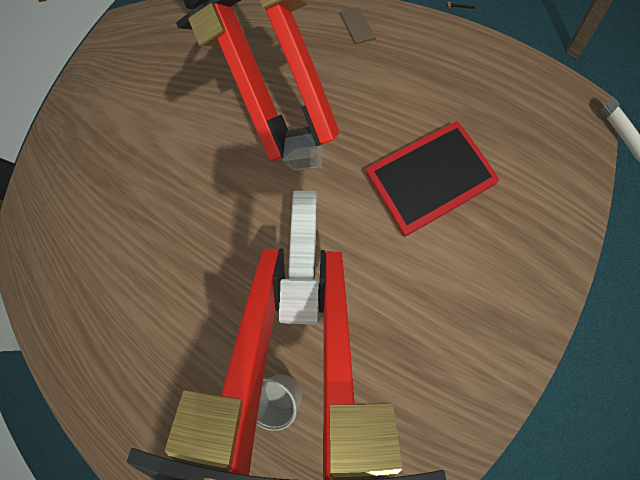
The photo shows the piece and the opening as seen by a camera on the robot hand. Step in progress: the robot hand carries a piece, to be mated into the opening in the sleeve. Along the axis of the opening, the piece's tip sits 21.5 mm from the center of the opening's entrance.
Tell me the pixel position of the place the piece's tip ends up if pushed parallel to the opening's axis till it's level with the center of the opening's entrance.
x=307, y=162

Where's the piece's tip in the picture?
x=305, y=193

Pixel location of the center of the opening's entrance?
x=302, y=164

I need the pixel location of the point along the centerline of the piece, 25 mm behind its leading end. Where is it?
x=303, y=234

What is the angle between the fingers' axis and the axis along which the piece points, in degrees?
45

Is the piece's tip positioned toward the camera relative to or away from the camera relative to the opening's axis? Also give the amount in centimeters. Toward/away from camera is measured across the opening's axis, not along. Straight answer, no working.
0.35 cm toward

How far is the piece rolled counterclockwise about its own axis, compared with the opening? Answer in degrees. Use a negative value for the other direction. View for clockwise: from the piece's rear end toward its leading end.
-15

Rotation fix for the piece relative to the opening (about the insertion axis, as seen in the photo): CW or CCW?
CCW

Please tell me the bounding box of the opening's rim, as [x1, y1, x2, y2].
[288, 158, 317, 169]
